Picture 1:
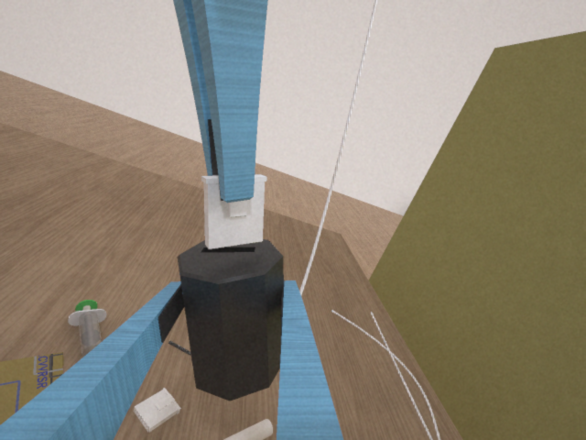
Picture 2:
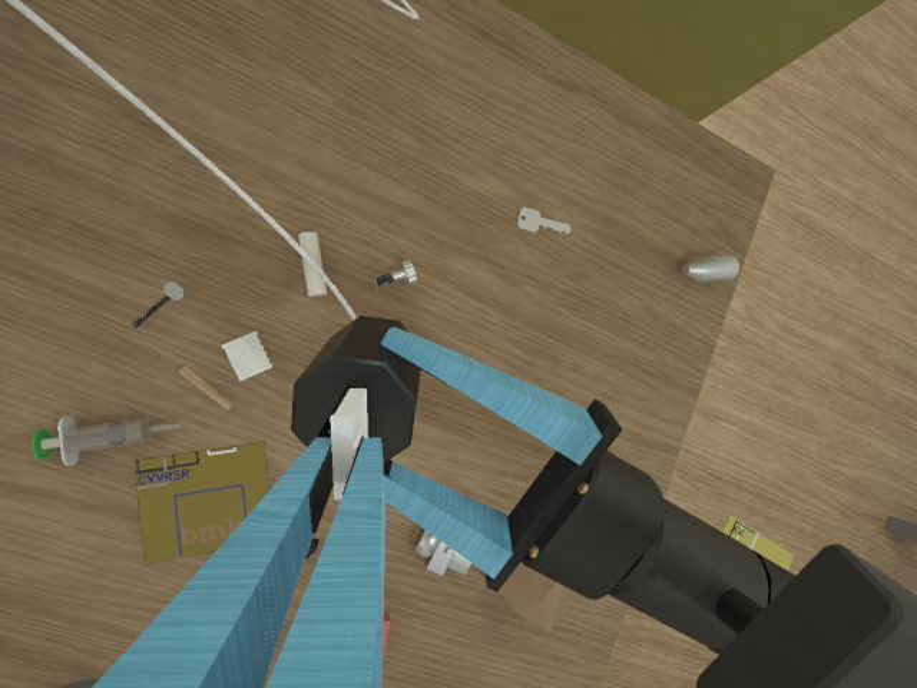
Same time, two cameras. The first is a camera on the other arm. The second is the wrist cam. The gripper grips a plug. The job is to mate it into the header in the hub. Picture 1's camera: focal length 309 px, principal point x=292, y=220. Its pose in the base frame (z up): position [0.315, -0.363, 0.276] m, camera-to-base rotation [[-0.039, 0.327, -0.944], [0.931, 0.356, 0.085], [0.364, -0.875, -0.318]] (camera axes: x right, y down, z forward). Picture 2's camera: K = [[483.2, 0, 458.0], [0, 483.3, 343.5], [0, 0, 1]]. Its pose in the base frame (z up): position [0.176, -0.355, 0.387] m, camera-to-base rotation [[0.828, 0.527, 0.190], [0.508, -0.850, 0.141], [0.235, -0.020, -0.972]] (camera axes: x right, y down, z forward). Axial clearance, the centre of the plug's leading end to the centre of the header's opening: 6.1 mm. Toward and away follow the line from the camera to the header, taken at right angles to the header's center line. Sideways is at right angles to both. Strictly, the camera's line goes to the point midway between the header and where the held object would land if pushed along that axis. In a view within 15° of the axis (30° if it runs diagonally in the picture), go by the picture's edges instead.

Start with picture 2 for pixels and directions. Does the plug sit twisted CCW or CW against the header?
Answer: It sits twisted 30° CCW.
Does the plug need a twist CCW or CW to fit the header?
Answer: It needs a 30° twist CW.
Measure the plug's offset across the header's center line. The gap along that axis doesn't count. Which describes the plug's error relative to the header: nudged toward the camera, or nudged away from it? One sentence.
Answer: It's nudged toward the camera.
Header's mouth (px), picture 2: x=339, y=414
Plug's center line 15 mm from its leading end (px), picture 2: x=351, y=439
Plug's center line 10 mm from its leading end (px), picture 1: x=234, y=221
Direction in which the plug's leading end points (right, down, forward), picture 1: [-0.06, 0.95, 0.29]
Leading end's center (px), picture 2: x=359, y=421
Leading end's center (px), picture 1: x=234, y=243
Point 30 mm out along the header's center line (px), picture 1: x=223, y=185
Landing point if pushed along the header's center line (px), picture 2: x=362, y=413
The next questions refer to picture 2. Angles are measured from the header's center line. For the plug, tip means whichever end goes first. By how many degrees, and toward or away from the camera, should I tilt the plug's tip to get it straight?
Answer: 4 degrees, toward the camera.
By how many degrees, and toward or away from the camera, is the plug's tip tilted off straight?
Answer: 4 degrees, away from the camera.
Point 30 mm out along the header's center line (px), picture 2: x=319, y=457
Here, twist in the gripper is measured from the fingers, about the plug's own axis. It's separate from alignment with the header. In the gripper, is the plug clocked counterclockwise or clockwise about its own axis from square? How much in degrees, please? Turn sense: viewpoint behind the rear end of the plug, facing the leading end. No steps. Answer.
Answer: 0 degrees
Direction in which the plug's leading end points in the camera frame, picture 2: [-0.03, -0.22, 0.98]
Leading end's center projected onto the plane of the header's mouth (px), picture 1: x=235, y=256
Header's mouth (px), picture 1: x=228, y=249
